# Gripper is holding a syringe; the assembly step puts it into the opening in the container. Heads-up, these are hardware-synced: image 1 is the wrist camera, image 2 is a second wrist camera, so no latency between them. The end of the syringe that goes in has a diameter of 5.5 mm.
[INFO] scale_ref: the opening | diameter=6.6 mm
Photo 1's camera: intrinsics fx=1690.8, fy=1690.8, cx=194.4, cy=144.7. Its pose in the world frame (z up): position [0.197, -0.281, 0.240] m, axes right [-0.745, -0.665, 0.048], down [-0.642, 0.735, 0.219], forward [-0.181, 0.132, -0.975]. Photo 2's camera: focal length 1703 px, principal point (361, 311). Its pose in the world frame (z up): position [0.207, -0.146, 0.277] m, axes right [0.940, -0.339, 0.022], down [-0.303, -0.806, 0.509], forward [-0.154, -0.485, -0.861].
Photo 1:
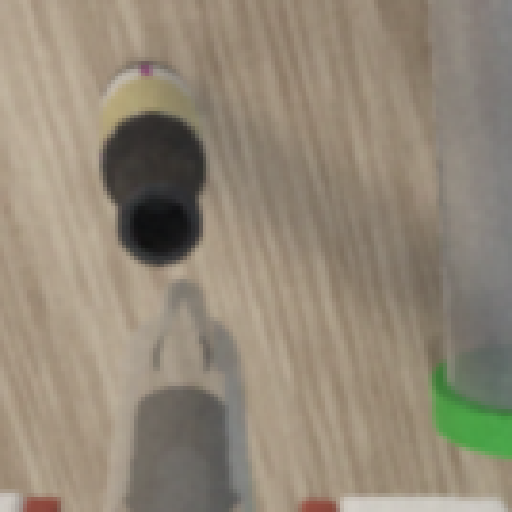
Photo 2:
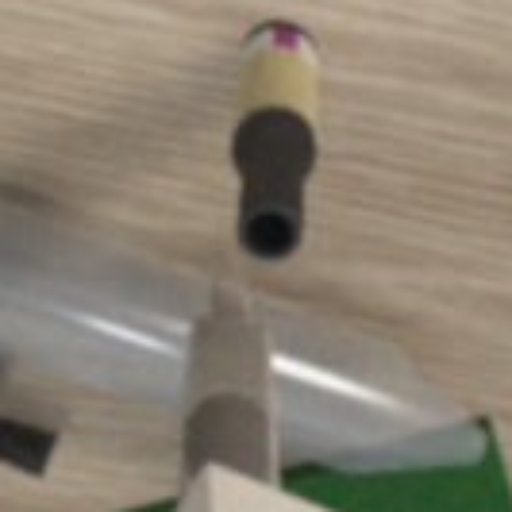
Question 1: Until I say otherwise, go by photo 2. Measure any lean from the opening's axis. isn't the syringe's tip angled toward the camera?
no
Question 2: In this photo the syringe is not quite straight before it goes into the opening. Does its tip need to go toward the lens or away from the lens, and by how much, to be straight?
Toward the lens, 1.8°
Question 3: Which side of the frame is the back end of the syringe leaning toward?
Right
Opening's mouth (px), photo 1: (159, 226)
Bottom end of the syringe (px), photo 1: (182, 300)
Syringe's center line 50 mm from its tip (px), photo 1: (180, 493)
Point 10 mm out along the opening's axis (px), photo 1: (162, 252)
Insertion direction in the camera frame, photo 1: [-0.05, -0.22, 0.97]
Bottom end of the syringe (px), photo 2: (228, 266)
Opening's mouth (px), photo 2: (269, 233)
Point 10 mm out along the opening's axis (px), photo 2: (267, 267)
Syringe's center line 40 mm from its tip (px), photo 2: (228, 428)
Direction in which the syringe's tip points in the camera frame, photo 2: [-0.07, -0.48, 0.87]
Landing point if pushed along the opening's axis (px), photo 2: (231, 229)
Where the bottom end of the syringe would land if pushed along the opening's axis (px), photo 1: (178, 269)
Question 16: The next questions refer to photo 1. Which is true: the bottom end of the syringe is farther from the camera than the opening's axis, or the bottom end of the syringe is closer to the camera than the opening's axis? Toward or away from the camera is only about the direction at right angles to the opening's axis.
Farther
